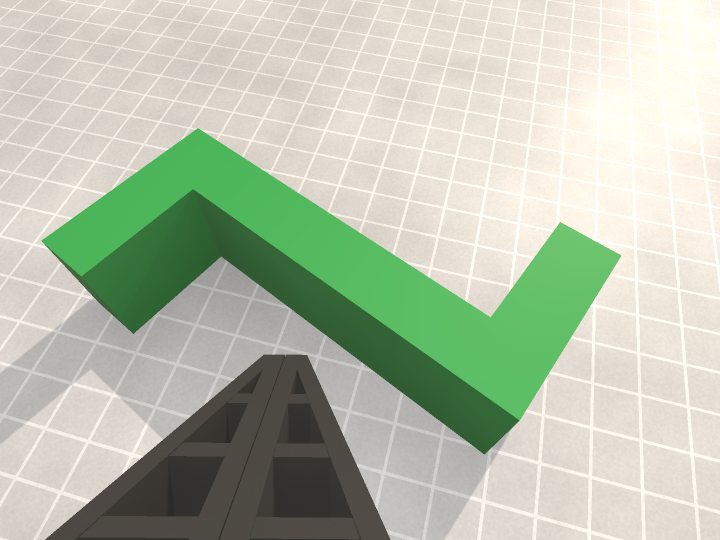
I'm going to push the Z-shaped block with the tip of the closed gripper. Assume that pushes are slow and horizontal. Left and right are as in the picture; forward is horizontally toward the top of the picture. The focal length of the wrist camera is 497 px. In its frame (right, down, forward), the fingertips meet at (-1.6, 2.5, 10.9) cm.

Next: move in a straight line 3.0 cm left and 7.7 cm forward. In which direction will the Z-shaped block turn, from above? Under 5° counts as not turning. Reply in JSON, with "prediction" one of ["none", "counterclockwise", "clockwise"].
{"prediction": "clockwise"}
